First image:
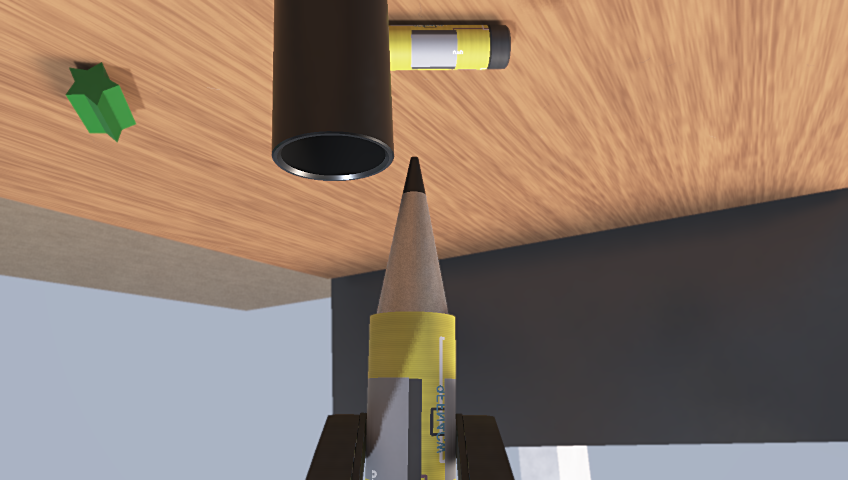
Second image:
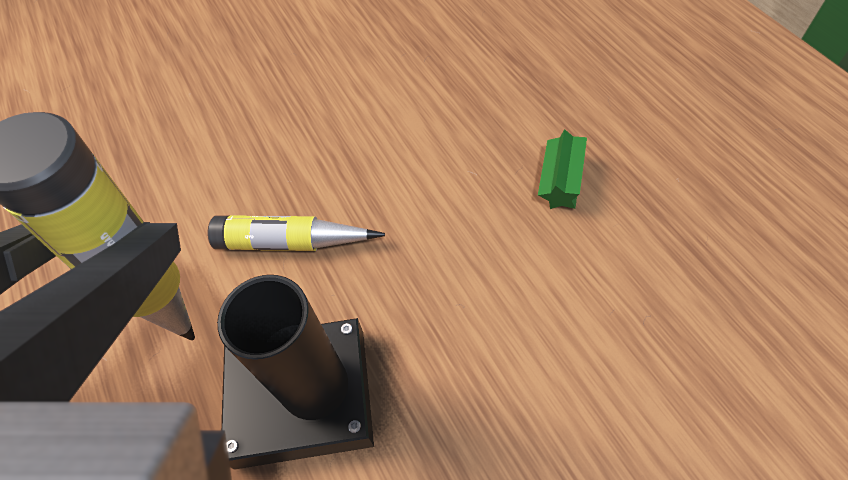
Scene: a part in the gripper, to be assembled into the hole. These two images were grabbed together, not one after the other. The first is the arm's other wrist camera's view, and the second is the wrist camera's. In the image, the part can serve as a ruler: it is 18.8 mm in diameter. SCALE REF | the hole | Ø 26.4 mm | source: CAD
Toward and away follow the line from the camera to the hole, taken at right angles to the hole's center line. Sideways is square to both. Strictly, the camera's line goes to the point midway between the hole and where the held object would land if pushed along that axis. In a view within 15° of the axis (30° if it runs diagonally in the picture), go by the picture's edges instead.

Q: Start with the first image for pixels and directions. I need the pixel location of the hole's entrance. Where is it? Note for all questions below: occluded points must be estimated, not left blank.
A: (333, 159)

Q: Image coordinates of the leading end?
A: (414, 157)

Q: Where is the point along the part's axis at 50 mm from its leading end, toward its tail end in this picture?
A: (411, 372)

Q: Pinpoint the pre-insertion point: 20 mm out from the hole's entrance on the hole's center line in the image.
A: (334, 234)

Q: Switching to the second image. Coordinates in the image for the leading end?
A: (192, 337)

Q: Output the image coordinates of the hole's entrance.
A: (262, 314)

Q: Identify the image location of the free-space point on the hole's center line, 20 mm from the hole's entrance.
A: (243, 288)

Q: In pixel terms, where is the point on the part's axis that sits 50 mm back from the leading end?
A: (124, 263)

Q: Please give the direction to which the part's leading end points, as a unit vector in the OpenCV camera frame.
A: [0.00, 0.52, 0.86]

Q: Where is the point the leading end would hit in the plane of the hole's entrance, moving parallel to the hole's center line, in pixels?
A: (197, 342)

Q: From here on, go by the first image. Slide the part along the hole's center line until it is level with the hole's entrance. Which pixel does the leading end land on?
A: (413, 140)

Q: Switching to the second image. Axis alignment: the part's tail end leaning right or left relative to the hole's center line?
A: right

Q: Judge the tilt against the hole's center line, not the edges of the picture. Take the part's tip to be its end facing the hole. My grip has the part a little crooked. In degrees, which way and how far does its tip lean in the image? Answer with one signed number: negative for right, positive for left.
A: 3°

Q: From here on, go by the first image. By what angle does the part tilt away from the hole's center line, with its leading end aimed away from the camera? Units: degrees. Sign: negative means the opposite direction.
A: 0

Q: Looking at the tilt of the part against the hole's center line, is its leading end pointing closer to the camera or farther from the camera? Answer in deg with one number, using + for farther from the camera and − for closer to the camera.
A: 0

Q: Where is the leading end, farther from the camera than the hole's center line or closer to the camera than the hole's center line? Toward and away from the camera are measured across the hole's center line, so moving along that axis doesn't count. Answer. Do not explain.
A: closer

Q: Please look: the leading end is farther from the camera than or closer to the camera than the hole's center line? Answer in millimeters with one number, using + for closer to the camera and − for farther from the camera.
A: 10.5
